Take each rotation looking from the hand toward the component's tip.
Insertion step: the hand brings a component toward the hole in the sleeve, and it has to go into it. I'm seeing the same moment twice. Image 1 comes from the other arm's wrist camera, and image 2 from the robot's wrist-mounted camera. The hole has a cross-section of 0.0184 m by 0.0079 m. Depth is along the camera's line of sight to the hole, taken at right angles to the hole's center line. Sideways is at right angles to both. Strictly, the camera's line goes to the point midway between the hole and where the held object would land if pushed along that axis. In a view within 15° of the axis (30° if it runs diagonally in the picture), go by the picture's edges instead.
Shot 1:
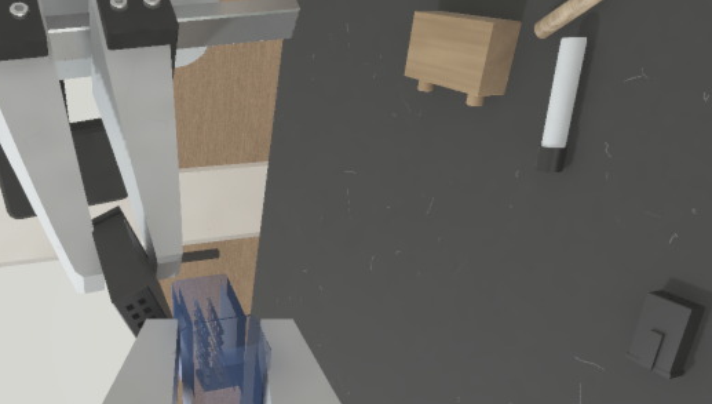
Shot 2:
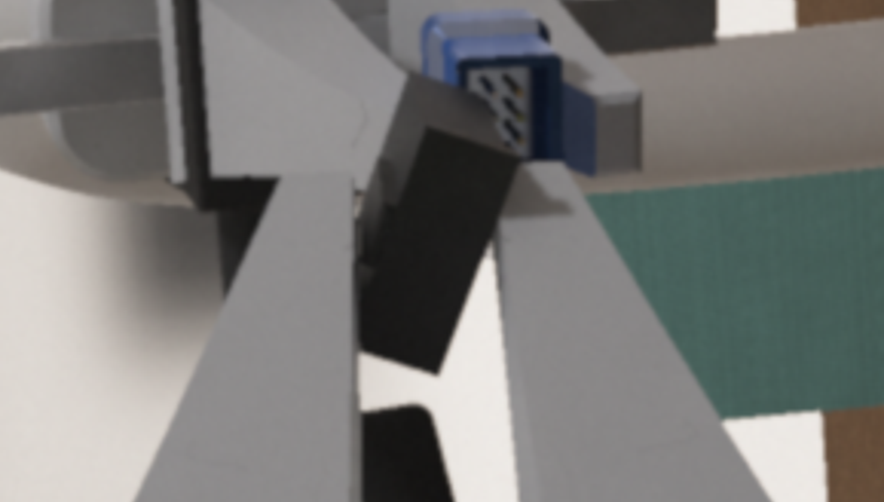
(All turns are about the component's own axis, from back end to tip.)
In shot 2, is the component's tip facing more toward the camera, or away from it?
Away

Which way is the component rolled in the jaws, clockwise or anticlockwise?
Clockwise

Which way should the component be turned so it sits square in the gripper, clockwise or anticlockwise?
Anticlockwise
